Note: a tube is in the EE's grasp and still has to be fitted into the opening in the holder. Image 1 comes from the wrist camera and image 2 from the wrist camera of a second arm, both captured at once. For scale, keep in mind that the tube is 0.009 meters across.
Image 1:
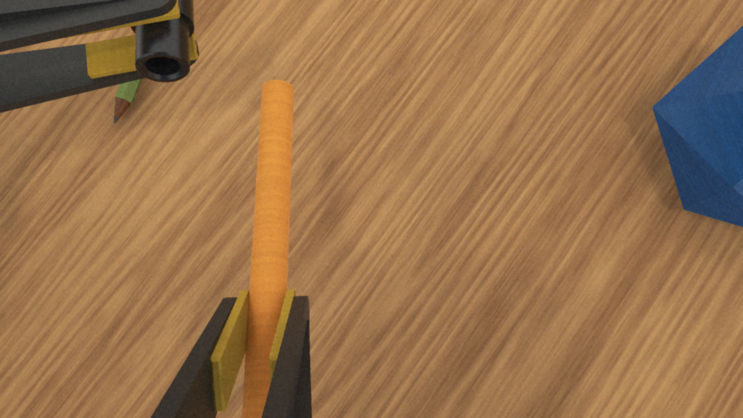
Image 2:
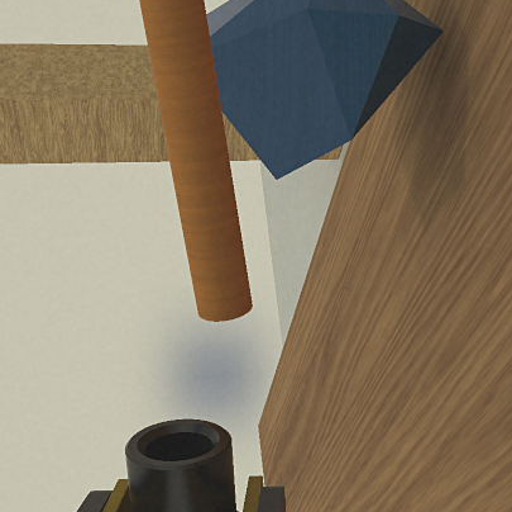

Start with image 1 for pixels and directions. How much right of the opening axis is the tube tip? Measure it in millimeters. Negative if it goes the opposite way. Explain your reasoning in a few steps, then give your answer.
Tip at (278, 89), opening at (163, 68)
Gap along the axis ≈ 8.0 mm
Pushed straight in, it lands at (275, 65)
Its miss has a component of 112.9 px right
Scale that way ≈ 3.63 px/mm
Offset = 112.9 / 3.63 = 31.1 mm
Answer: +31.1
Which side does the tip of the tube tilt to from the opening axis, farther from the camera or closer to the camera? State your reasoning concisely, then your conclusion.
If it were straight, the tube would be seen about 58° from end-on
It's seen about 54° from end-on
Its back end leans 58 - 54 = 4° closer to the camera, so its tip points farther from the camera
Answer: farther
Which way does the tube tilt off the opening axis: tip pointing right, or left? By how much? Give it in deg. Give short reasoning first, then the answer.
Tip at (278, 89)
50 mm back along its center line: (270, 254)
If it were straight, that would be at (293, 258)
The difference has a component of 23.9 px left
At about 4.01 px/mm, that's 23.9 / 4.01 = 6.0 mm
Its back end leans asin(6.0 / 50) = 7° that way, so its tip points right
Answer: 7 degrees right
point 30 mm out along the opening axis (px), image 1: (164, 166)
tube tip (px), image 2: (225, 309)
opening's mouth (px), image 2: (178, 441)
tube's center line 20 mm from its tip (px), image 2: (205, 193)
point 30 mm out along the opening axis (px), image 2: (159, 227)
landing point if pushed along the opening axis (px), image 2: (228, 354)
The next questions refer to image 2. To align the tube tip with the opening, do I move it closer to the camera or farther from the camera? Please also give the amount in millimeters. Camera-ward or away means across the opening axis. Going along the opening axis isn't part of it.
30.0 mm closer
